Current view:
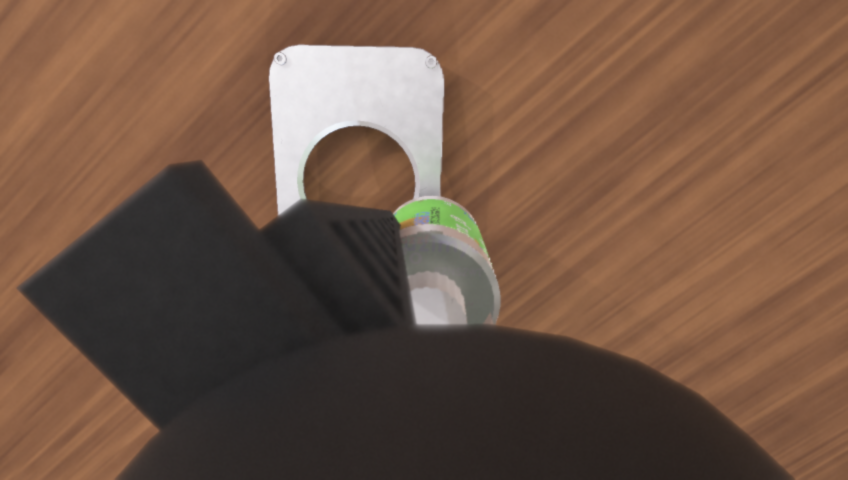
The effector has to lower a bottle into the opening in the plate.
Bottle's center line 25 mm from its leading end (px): (430, 262)
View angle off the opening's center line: 12.2°
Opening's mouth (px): (358, 184)
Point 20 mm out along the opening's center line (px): (350, 191)
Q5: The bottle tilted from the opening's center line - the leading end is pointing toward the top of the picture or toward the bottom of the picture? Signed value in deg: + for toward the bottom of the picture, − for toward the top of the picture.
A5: -0.7
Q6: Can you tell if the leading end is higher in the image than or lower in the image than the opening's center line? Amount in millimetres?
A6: 24.6 mm lower
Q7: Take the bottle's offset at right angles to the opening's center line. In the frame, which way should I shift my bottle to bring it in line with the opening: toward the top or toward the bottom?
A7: top
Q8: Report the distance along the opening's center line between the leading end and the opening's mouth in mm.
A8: Can't tell exactly from nearly end-on: about 1 to 21 mm. A side view would help.
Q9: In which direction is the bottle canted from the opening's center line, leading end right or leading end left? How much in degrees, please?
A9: 1.0° right
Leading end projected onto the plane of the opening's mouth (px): (431, 239)
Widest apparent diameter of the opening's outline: 116 px
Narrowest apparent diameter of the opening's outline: 110 px
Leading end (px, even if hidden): (431, 243)
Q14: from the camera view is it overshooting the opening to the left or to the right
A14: to the right
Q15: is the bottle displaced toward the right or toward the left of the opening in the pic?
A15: toward the right
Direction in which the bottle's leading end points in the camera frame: [0.03, -0.27, 0.96]
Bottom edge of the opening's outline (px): (360, 239)
